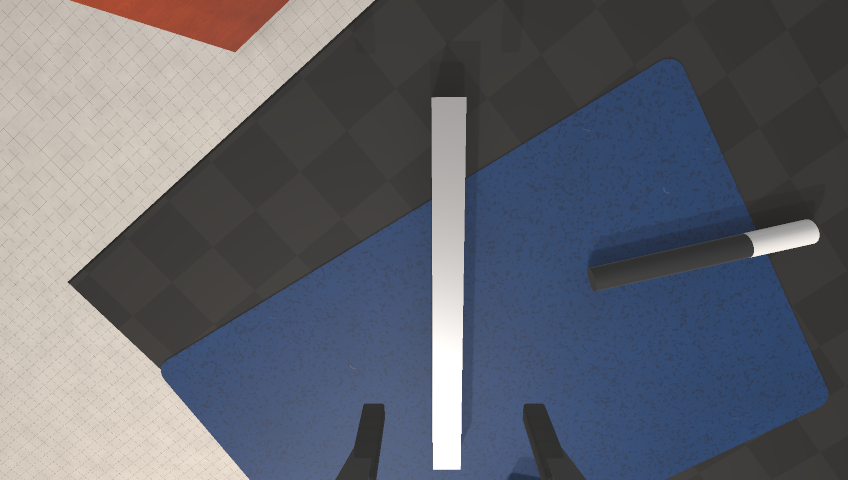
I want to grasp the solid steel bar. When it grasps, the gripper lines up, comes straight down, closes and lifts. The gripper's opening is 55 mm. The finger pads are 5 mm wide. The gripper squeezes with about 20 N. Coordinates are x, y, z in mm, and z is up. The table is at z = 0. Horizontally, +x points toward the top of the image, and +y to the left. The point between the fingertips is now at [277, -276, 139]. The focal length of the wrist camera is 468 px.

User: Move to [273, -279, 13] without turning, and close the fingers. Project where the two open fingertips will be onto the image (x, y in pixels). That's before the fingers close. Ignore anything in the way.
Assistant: [405, 299] and [489, 299]

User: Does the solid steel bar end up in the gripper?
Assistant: Yes
